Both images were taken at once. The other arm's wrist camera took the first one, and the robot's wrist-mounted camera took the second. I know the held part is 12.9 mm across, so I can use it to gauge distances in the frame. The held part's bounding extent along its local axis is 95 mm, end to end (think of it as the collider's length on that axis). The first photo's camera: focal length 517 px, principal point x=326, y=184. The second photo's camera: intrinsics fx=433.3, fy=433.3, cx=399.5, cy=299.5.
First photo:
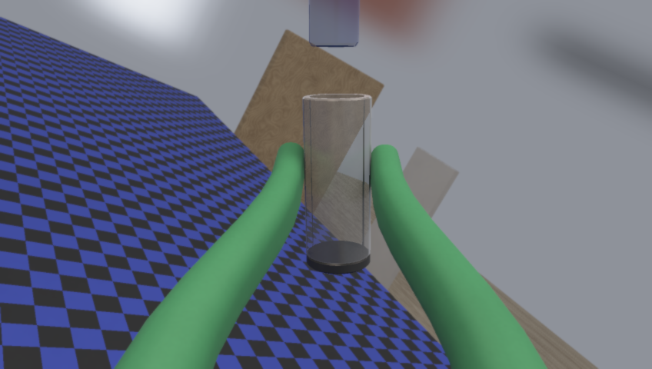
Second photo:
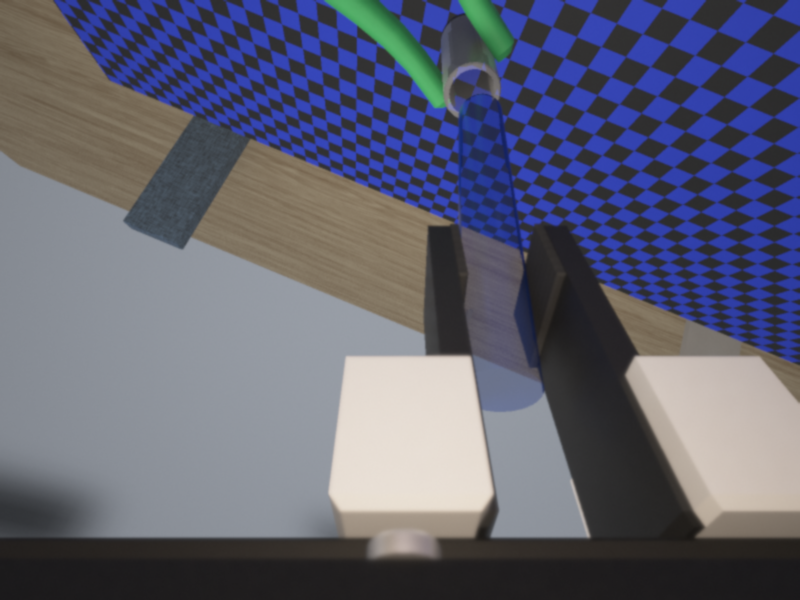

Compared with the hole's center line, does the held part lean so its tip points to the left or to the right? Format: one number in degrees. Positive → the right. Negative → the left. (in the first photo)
-1

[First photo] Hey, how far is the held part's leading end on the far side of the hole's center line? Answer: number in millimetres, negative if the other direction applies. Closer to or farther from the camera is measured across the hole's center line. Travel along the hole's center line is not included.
+1.5

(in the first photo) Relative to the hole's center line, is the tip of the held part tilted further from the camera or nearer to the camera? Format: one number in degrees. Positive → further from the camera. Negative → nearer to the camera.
+3

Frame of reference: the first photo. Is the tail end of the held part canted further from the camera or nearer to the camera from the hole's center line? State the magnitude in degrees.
nearer, 3 deg
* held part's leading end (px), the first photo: x=333, y=46
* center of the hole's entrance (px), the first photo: x=336, y=96
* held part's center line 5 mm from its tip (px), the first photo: x=333, y=26
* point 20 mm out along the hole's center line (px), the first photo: x=336, y=16
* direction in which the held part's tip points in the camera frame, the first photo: [0.00, 0.95, 0.30]
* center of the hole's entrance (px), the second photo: x=472, y=93
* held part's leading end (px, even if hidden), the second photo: x=480, y=114
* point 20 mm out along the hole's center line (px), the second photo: x=476, y=123
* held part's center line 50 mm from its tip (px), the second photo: x=487, y=215
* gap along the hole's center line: 12.8 mm
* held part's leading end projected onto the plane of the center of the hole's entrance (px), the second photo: x=476, y=95
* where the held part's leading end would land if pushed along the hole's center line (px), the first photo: x=334, y=95

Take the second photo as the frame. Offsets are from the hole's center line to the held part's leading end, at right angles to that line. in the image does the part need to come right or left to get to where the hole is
left
